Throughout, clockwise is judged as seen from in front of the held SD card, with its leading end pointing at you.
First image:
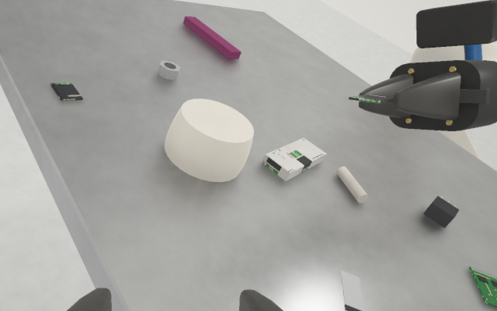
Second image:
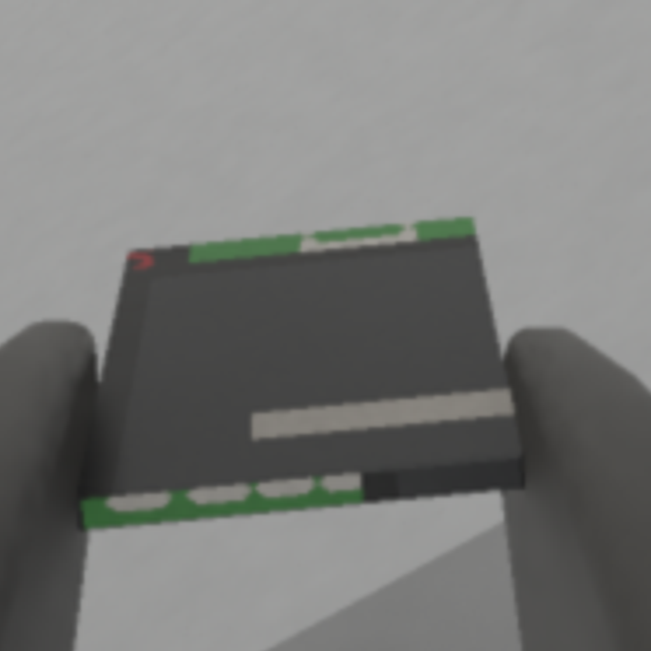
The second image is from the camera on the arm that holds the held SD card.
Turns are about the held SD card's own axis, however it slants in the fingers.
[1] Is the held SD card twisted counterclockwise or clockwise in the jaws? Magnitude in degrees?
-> Clockwise, 7°

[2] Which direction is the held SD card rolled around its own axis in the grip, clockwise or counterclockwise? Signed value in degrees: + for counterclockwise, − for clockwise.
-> -7
